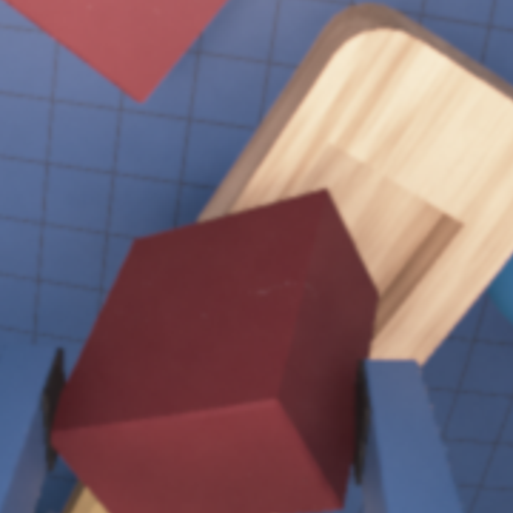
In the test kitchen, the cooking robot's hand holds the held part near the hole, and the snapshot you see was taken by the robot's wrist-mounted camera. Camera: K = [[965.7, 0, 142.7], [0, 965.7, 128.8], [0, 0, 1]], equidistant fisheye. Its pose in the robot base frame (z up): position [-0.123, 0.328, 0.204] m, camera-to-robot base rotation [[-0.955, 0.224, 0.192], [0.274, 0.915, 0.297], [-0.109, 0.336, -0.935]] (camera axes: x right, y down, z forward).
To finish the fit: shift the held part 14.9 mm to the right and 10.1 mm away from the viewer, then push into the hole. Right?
Not yet. Tilt the held part's tail end 11.9° to the right and 11.9° toward the viewer, pivoting on its leading end. Twist it 33.6° anticlockwise, as seen from its tail end. Then make that move, and push it straight in.
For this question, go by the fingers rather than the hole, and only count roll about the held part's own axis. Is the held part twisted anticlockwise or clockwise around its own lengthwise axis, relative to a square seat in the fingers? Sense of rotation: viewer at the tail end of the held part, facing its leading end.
anticlockwise
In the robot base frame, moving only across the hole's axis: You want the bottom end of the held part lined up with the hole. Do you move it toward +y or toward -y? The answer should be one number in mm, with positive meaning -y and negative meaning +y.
-12.2
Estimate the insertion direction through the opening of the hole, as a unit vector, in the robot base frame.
[0.00, 0.00, -1.00]
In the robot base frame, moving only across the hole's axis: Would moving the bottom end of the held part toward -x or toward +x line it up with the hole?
-x
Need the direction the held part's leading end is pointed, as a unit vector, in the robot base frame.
[-0.23, -0.17, -0.96]
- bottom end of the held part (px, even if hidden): (256, 264)
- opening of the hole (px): (331, 276)
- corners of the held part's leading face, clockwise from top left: (139, 238), (325, 188), (375, 289), (196, 328)
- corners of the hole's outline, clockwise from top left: (328, 141), (465, 224), (330, 393), (200, 324)
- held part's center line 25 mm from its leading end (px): (228, 354)
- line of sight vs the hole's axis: 28.7°
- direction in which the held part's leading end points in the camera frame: [0.28, -0.53, 0.80]
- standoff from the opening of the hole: 11.3 mm
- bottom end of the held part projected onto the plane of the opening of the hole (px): (256, 239)
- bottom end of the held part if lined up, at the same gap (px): (334, 303)
